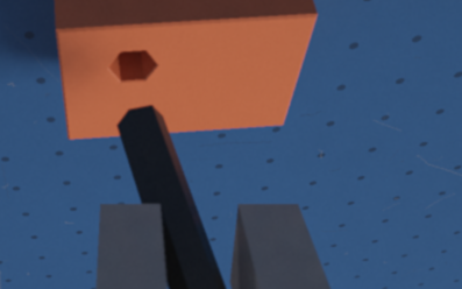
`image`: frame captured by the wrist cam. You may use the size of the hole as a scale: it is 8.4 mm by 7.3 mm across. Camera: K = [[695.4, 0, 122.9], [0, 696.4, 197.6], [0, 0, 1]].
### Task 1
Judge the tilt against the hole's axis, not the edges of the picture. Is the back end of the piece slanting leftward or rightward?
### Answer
It slants rightward.
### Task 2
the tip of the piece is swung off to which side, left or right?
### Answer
left
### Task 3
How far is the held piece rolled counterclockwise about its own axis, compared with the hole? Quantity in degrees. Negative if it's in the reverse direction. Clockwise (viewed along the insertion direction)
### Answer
0
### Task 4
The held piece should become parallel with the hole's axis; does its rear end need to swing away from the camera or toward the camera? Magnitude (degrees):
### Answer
toward, 1 degree
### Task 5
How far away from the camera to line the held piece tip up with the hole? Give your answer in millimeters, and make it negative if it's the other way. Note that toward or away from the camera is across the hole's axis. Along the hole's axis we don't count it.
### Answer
+0.2
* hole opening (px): (132, 67)
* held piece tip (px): (139, 119)
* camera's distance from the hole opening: 12.2 cm
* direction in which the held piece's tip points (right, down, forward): [-0.25, -0.82, 0.51]
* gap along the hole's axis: 11.6 mm
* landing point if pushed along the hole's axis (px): (132, 66)
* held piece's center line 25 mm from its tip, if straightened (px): (156, 255)
